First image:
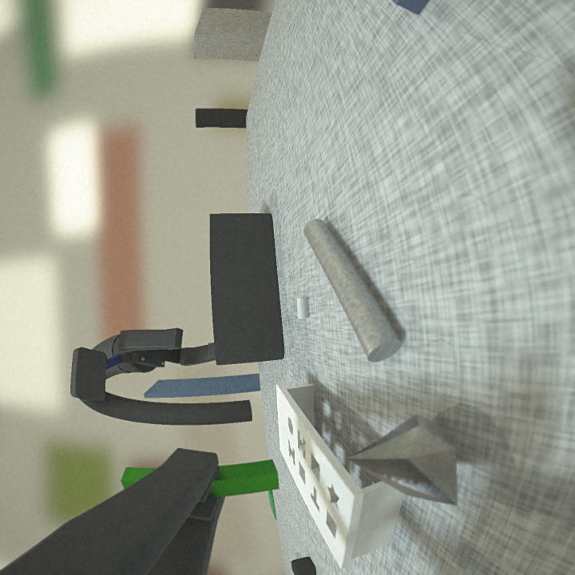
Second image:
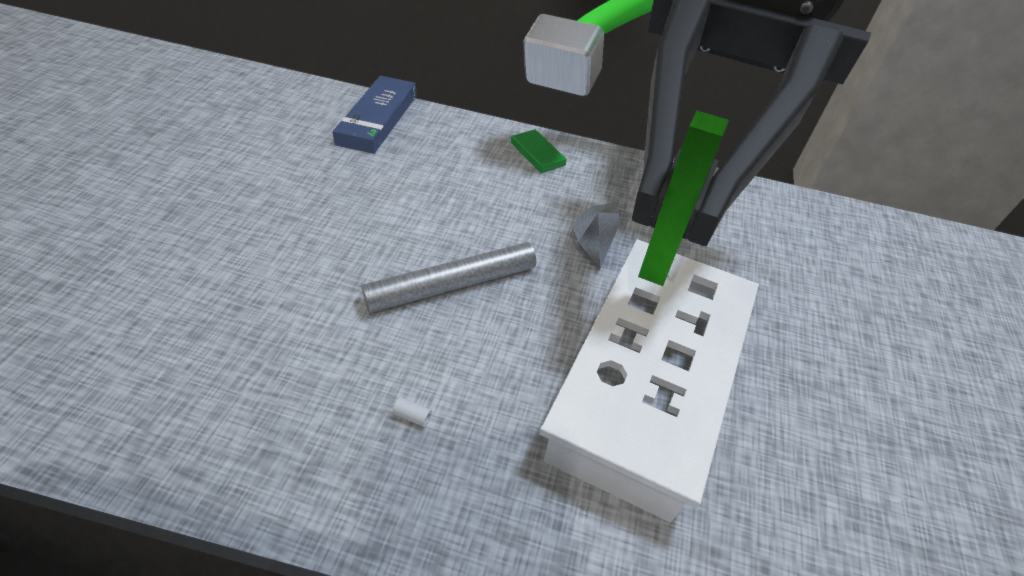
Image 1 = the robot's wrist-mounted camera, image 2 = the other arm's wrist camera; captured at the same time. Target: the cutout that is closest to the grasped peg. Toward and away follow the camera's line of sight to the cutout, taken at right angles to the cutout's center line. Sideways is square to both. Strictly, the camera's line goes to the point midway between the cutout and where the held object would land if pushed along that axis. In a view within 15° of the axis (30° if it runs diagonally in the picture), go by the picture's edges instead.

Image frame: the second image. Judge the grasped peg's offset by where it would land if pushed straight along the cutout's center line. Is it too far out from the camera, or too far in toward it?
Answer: Too far in toward the camera, 1.5 mm.

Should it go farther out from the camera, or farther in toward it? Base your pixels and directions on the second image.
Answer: Farther out from the camera, 1.5 mm.
